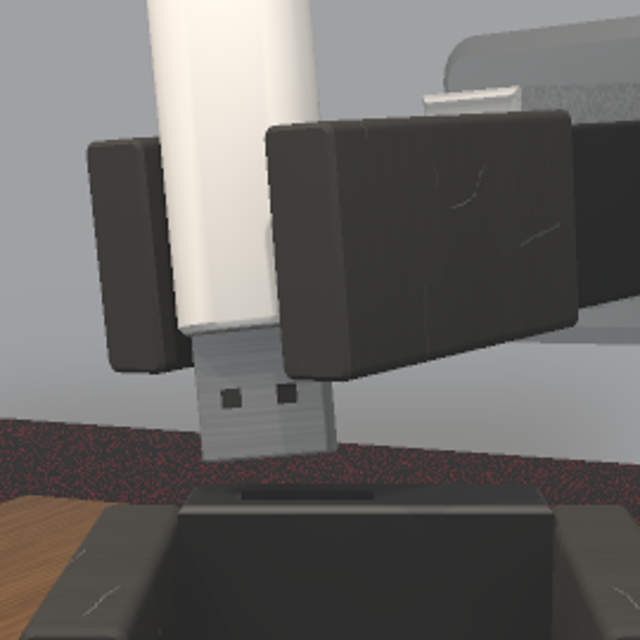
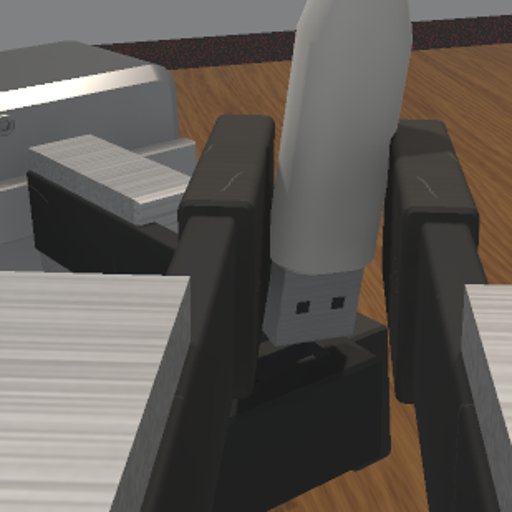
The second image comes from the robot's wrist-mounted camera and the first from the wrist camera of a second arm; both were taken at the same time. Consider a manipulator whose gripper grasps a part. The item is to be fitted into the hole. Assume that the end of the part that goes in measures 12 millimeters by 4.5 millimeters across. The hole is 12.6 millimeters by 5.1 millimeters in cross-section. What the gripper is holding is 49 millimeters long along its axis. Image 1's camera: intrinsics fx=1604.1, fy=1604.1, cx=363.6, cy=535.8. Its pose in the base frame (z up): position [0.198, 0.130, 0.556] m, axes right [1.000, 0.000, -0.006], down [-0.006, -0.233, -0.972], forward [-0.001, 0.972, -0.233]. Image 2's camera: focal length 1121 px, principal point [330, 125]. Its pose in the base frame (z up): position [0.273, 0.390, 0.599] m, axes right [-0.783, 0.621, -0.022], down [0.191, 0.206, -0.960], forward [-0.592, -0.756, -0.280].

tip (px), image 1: [271, 457]
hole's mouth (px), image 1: [306, 495]
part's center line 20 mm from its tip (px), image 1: [251, 241]
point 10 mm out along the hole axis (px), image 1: [306, 388]
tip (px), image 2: [307, 333]
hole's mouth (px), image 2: [283, 360]
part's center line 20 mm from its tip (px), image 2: [328, 201]
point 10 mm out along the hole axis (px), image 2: [282, 294]
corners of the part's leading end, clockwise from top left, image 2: [260, 330], [338, 319], [353, 336], [274, 347]
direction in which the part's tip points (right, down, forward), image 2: [-0.14, 0.93, 0.35]
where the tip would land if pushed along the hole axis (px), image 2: [307, 355]
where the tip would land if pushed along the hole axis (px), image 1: [271, 493]
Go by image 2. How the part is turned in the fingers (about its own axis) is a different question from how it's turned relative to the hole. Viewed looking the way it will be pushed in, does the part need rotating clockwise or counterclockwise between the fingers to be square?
clockwise
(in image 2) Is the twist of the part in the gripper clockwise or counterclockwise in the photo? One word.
counterclockwise
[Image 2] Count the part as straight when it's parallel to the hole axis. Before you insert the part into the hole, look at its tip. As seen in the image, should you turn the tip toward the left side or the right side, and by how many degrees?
The right side, 8 degrees
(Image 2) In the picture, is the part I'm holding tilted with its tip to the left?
Yes
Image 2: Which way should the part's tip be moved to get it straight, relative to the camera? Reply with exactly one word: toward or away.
toward
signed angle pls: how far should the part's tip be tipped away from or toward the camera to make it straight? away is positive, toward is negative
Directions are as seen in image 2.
-2°
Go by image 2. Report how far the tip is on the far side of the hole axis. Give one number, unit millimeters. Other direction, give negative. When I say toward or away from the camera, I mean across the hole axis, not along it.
1
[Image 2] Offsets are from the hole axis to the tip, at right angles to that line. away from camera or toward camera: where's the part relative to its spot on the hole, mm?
away from camera, 1 mm
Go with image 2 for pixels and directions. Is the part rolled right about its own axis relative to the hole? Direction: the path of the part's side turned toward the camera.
no
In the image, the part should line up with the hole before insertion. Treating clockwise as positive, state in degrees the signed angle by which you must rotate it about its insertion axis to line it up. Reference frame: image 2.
-11°
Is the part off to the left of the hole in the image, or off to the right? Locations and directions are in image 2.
It's off to the right.
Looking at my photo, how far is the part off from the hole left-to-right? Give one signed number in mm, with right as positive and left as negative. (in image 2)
+3 mm
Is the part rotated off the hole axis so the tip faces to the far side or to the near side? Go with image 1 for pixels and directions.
near side
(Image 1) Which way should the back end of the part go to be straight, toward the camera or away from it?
Toward the camera, by 7°.
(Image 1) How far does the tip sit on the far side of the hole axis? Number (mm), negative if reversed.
1
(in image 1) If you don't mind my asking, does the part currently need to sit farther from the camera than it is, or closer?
closer
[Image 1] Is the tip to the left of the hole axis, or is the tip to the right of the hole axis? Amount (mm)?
3 mm left
